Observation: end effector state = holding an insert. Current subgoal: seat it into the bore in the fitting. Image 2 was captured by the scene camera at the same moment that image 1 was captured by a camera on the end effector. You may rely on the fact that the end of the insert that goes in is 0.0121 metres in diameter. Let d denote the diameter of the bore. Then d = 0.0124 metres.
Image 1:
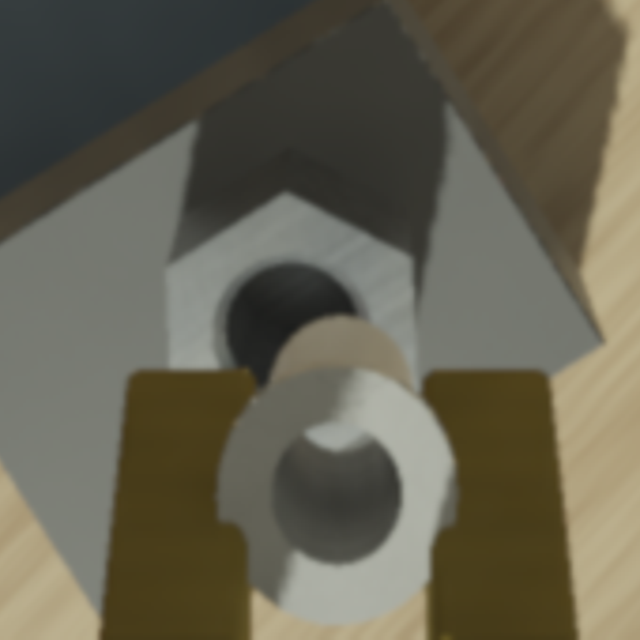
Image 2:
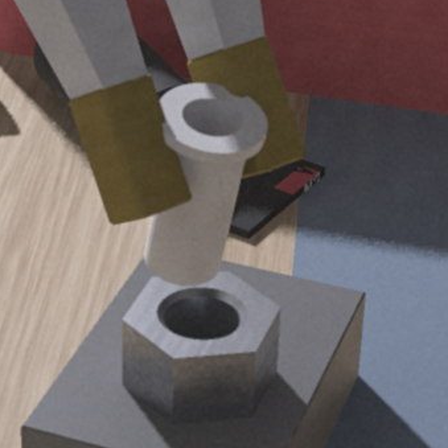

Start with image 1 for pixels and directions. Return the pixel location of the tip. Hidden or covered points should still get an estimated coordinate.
(341, 392)
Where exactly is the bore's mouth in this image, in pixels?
(291, 334)
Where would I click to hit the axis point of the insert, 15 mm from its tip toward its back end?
(339, 440)
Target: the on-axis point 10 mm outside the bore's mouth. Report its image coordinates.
(288, 383)
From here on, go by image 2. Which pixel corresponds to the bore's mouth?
(202, 313)
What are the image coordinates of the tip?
(182, 259)
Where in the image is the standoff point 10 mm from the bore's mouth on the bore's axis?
(203, 261)
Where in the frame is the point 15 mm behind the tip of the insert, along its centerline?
(197, 186)
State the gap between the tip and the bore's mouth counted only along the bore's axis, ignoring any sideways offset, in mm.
12.3
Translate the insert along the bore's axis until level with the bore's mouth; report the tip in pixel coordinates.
(180, 323)
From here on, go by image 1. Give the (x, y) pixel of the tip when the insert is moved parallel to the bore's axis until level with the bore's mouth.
(341, 331)
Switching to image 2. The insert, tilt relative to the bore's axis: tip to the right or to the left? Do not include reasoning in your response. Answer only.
Left
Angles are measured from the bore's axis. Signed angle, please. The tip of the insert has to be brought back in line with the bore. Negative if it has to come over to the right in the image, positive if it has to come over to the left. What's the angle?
-8°
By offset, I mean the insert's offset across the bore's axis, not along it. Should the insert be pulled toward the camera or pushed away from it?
pushed
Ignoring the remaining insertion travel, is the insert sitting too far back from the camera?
No.
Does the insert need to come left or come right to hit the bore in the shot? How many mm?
Right, 3.4 mm
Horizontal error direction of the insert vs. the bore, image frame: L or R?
L
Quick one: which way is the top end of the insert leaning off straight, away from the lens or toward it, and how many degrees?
Toward the lens, 9°
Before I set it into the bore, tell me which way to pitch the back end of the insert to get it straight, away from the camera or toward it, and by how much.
Away from the camera by 9°
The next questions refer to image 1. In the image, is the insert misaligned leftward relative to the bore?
No
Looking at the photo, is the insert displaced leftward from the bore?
No
